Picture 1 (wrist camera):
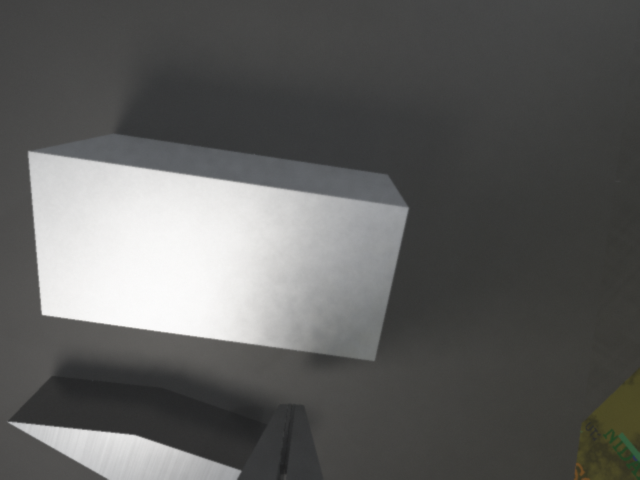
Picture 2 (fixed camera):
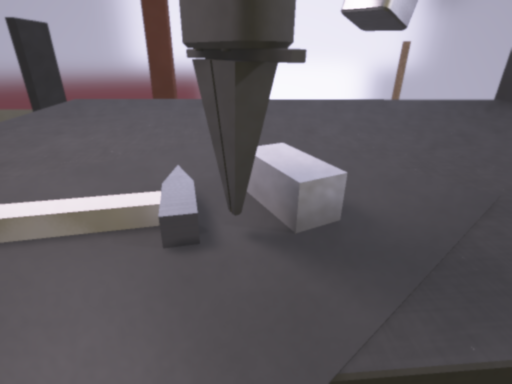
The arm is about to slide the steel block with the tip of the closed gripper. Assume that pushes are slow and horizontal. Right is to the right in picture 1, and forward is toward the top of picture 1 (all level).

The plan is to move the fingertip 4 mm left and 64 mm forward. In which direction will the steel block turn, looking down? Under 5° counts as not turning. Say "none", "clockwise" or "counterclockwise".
counterclockwise

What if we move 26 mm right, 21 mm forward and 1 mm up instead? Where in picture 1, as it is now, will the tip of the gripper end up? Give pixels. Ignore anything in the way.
(363, 362)
